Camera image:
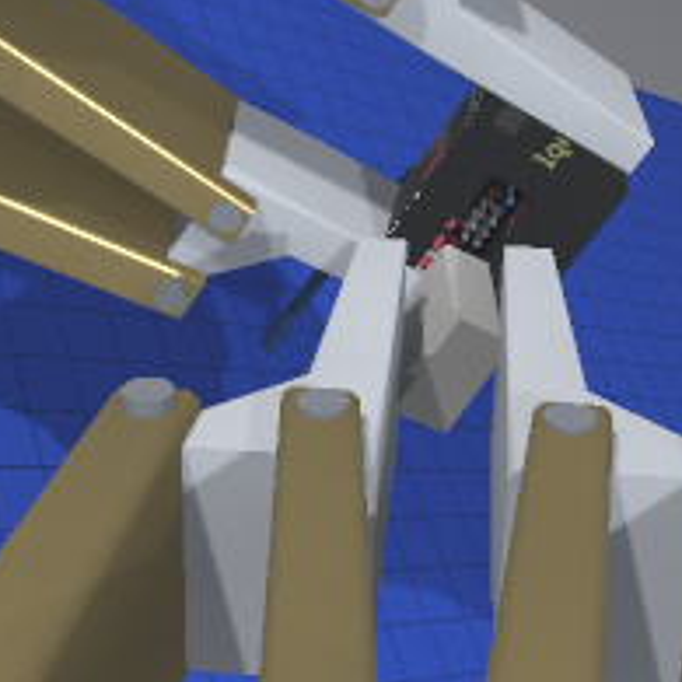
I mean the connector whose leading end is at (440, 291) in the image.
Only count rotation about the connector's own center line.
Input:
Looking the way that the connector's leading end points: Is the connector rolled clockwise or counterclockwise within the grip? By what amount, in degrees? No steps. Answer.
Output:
Clockwise, 29°
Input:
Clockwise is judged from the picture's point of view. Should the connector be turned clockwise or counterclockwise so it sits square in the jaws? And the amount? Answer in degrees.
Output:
Counterclockwise, 29°
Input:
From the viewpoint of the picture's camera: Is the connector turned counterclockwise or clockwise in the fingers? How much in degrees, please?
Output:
Clockwise, 29°
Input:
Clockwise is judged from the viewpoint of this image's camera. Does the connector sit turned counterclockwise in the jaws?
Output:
No
